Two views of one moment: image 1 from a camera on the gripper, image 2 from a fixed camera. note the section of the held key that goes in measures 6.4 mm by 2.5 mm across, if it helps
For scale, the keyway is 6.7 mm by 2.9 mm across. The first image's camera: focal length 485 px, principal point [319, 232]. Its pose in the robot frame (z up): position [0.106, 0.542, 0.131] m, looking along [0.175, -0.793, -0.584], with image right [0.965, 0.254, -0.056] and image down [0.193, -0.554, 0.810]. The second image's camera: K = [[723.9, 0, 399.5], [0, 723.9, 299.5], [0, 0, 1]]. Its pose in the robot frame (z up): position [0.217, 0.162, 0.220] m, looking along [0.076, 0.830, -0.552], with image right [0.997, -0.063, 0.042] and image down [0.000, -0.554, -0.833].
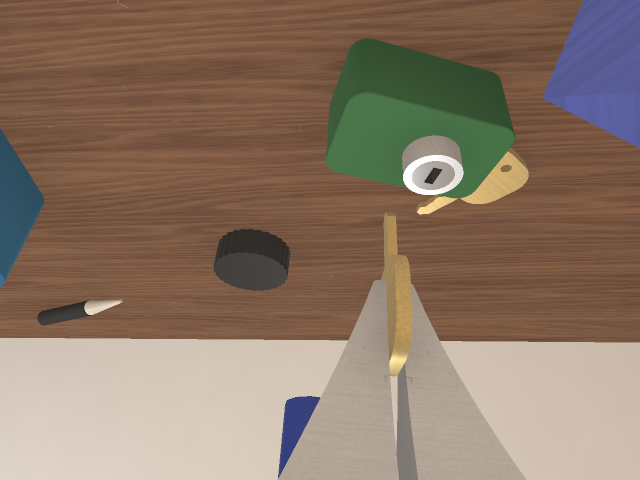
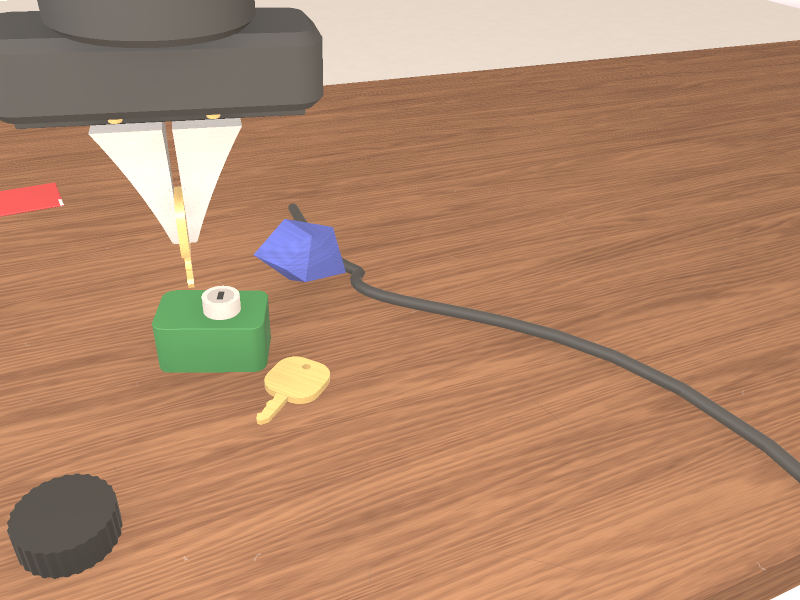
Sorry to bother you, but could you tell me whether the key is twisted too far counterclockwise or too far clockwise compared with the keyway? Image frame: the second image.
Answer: Counterclockwise
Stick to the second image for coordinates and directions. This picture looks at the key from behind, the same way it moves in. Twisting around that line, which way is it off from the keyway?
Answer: Counterclockwise.
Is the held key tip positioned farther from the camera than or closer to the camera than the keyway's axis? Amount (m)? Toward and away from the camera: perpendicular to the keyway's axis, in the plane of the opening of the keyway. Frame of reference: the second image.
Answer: Closer, 0.0062 m
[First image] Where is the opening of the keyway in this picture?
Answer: [433, 176]
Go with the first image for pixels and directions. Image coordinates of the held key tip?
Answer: [389, 214]
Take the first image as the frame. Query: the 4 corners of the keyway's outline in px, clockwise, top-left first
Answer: [433, 167], [442, 169], [432, 184], [423, 182]
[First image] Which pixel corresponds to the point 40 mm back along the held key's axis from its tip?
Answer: [393, 345]
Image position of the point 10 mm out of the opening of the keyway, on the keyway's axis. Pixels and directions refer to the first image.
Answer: [435, 202]
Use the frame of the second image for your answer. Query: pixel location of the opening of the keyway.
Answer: [220, 295]
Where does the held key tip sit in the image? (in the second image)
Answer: [191, 286]
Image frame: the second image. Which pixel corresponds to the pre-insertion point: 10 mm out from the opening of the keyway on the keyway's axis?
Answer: [218, 277]
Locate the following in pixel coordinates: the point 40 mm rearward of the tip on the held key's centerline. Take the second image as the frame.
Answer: [180, 205]
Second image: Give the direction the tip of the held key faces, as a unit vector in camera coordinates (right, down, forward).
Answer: [-0.04, 0.83, 0.55]
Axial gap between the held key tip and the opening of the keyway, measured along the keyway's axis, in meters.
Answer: 0.0106 m
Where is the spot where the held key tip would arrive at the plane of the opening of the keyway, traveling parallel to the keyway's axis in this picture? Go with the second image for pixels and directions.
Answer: [194, 306]
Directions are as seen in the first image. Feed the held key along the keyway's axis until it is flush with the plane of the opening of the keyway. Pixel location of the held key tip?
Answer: [388, 187]
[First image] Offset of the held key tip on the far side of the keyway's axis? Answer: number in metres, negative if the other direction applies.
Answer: 0.0032
